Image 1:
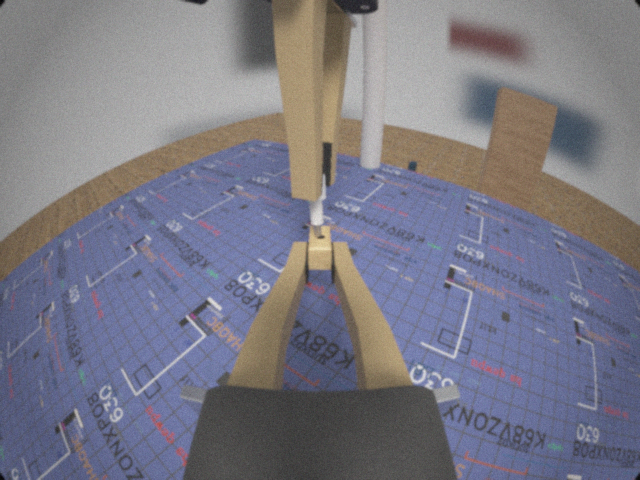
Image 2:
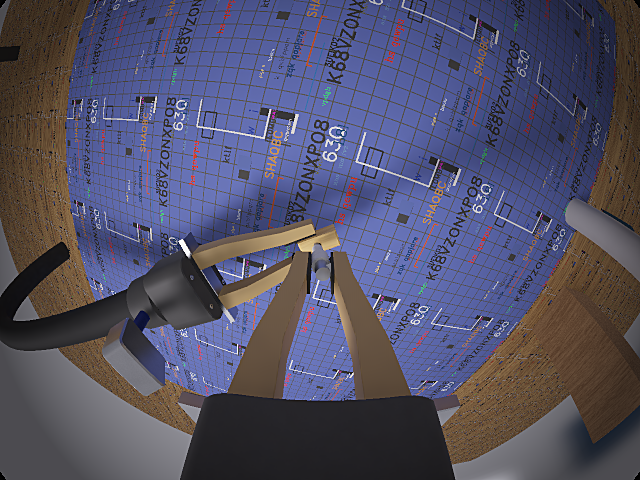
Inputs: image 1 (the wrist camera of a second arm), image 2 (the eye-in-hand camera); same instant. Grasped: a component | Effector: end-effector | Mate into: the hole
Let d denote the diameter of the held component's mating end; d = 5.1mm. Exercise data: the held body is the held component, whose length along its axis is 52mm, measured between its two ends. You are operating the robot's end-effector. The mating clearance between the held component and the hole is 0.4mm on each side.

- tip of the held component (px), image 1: [317, 235]
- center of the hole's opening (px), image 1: [320, 236]
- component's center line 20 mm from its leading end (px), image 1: [316, 206]
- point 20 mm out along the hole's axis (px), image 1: [320, 209]
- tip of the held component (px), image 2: [316, 245]
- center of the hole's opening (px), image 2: [318, 246]
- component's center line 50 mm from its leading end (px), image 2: [322, 272]
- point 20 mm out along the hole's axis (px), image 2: [319, 257]
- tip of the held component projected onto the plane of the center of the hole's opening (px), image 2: [316, 244]
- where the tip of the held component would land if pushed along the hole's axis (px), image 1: [317, 237]
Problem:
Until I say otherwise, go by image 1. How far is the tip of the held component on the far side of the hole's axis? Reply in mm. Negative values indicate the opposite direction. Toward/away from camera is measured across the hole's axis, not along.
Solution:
-0.7
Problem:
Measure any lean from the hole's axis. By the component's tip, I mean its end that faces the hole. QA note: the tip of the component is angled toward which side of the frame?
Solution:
Right
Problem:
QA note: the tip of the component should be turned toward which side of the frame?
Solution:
Left
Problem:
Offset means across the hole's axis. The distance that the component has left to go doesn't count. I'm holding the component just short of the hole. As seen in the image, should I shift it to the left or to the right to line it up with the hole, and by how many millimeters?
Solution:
To the right, 1.9 mm
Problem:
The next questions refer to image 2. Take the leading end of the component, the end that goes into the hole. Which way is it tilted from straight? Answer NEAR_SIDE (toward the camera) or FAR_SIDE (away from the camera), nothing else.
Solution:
FAR_SIDE
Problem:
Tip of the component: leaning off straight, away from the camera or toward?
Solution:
Away
